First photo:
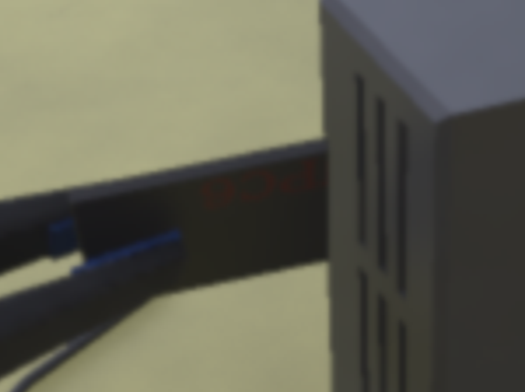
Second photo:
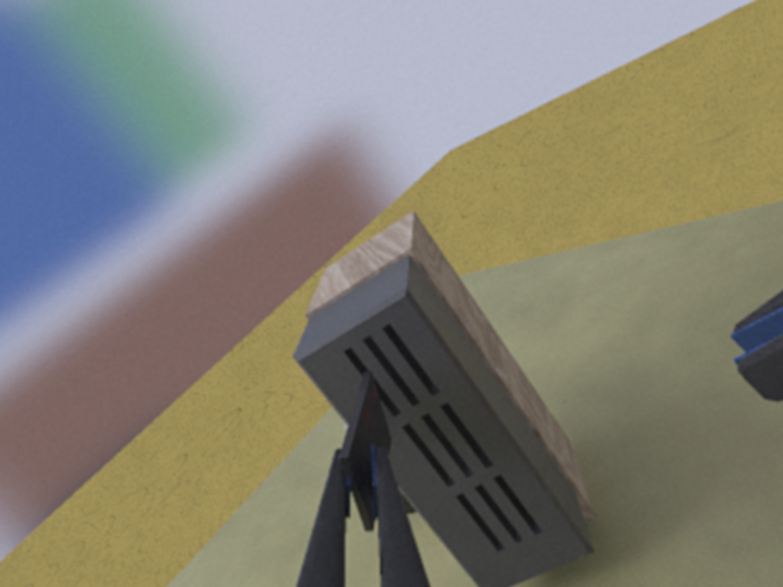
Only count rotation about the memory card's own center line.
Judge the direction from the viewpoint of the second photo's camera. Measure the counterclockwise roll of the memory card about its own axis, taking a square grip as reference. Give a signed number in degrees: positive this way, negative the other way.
14
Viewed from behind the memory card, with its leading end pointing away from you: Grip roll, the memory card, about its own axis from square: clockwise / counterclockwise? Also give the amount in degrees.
Counterclockwise, 14 degrees
